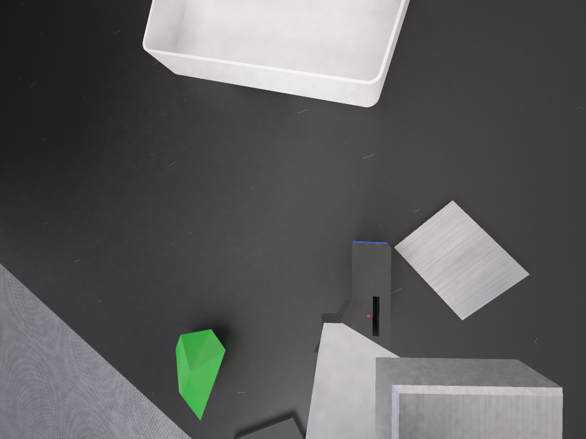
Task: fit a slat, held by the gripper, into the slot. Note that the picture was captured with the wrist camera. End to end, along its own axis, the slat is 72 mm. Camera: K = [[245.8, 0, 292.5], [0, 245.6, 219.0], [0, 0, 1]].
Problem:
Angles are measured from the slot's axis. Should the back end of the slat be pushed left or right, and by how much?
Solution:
Right, 7°
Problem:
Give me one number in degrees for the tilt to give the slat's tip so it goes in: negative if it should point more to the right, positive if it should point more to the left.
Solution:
+7°
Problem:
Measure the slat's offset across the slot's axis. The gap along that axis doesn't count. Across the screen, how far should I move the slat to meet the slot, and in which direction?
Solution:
18.4 mm to the right
